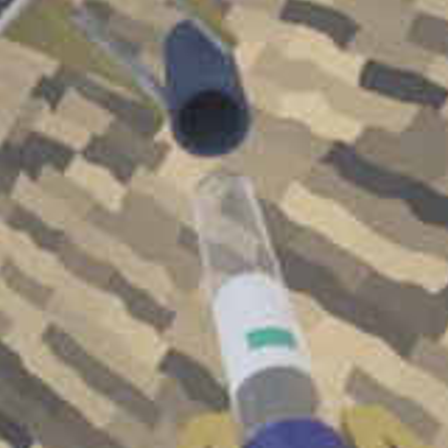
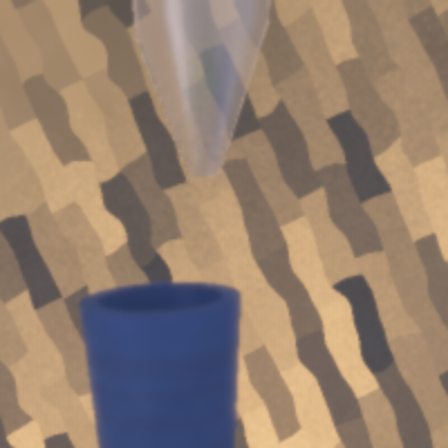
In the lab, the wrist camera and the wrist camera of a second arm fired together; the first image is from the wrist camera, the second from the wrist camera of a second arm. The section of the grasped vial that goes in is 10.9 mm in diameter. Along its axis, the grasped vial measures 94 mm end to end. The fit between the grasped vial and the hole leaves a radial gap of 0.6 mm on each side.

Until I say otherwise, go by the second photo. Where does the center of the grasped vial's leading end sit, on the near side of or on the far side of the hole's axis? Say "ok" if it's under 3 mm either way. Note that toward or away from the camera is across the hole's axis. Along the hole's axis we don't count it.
Far side
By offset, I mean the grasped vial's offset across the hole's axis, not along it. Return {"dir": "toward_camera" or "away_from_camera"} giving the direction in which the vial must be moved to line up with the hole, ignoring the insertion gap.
{"dir": "toward_camera"}
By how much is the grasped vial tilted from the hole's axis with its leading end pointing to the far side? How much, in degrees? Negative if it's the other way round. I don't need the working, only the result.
-2
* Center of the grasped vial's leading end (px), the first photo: [216, 176]
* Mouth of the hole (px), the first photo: [210, 120]
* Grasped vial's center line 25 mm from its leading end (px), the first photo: [233, 238]
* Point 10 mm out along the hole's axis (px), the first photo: [213, 141]
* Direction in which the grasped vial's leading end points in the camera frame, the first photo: [-0.04, -0.47, 0.88]
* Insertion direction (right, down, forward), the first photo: [0.00, -0.47, 0.88]
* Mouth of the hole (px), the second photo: [160, 296]
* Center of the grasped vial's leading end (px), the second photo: [204, 176]
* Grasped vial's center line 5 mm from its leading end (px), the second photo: [203, 107]
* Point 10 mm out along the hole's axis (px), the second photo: [154, 167]
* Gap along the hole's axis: 0.91 cm
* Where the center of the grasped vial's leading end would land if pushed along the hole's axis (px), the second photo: [204, 283]
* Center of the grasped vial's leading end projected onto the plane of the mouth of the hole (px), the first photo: [213, 156]
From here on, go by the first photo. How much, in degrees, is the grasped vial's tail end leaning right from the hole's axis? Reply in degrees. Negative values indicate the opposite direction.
2
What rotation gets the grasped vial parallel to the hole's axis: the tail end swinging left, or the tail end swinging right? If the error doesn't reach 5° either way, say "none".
none
